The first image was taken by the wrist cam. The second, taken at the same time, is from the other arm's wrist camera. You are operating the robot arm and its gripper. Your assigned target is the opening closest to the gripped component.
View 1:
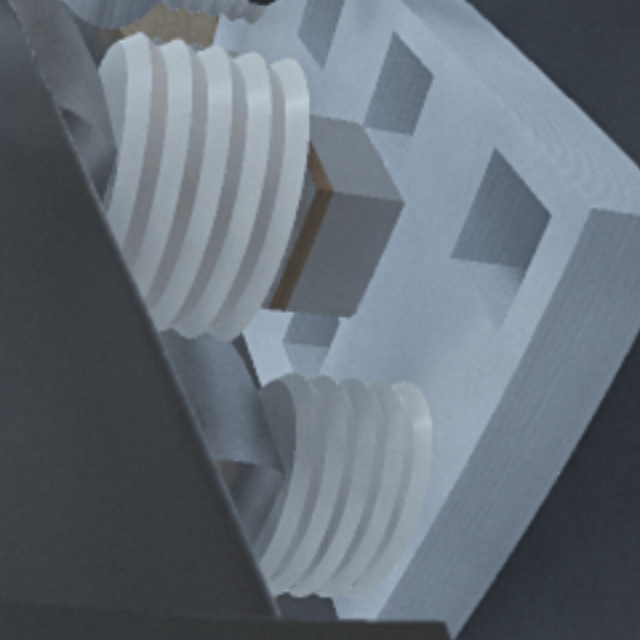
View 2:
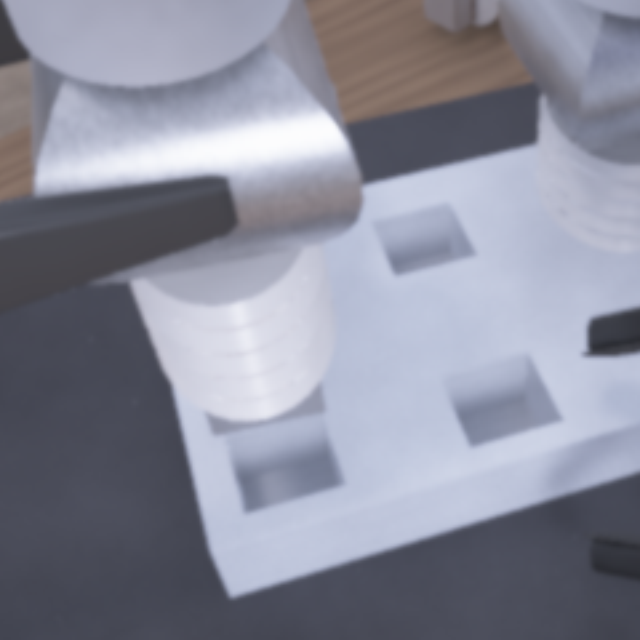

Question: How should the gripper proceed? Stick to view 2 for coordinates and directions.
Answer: Turn the gripped component 4° counterclockwise, as seen from its tail end. Then guide it straight in.

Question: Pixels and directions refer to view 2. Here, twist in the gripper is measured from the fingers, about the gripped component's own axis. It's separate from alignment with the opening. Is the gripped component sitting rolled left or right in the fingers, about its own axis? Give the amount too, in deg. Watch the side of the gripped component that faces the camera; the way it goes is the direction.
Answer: left, 1°
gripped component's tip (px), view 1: x=360, y=219
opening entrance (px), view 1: x=497, y=238
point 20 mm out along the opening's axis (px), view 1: x=373, y=221
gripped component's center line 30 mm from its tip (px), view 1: x=146, y=189
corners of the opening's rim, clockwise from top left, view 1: x=495, y=146, x=552, y=215, x=497, y=334, x=449, y=258
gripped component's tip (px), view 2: x=262, y=384
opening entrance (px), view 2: x=283, y=459
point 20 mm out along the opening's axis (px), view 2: x=264, y=391
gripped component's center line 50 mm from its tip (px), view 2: x=194, y=135
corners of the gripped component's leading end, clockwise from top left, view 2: x=204, y=356, x=305, y=336, x=323, y=412, x=216, y=436
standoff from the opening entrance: 22.0 mm
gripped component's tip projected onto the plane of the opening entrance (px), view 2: x=283, y=459
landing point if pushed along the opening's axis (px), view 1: x=497, y=238
